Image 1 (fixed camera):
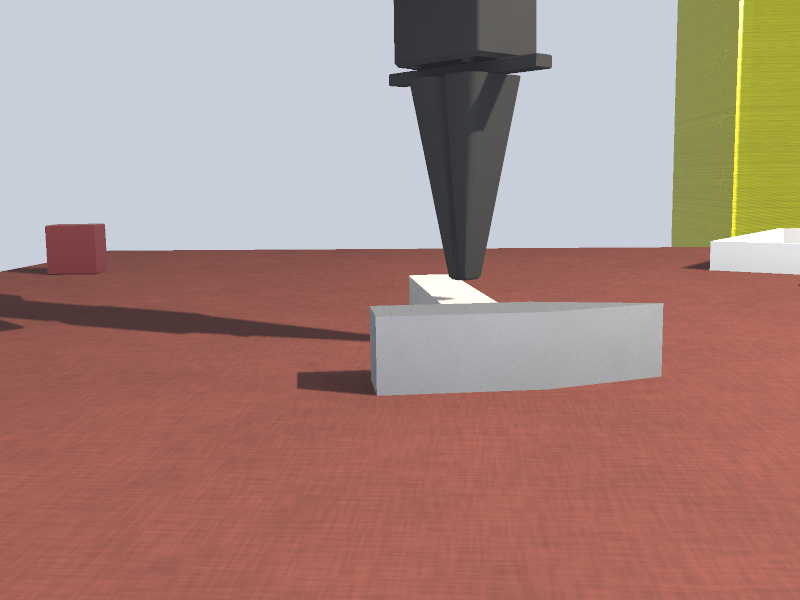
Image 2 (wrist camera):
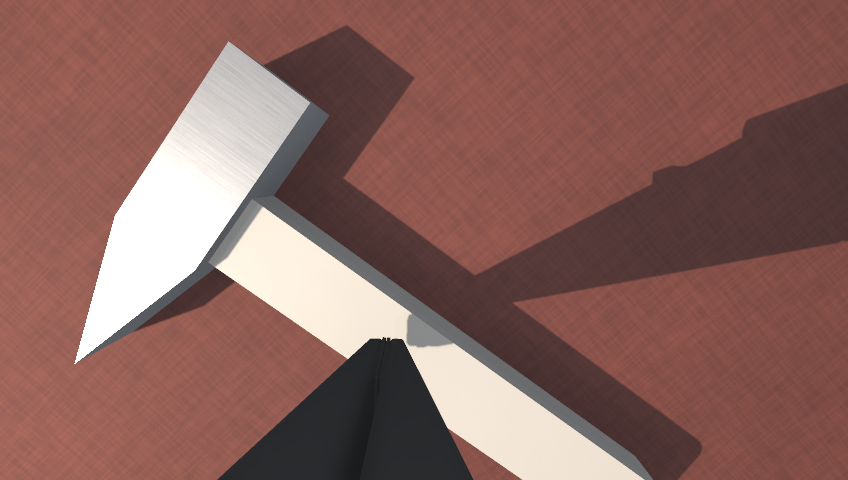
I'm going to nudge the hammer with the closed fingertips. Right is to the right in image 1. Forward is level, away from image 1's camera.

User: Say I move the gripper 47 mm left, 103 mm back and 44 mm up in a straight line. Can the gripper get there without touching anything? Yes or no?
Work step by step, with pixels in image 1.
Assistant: Path of the gripper's tip: (464, 279) to (357, 191)
Height above the table: 33 mm to 77 mm
Nothing is in the way.
Answer: Yes
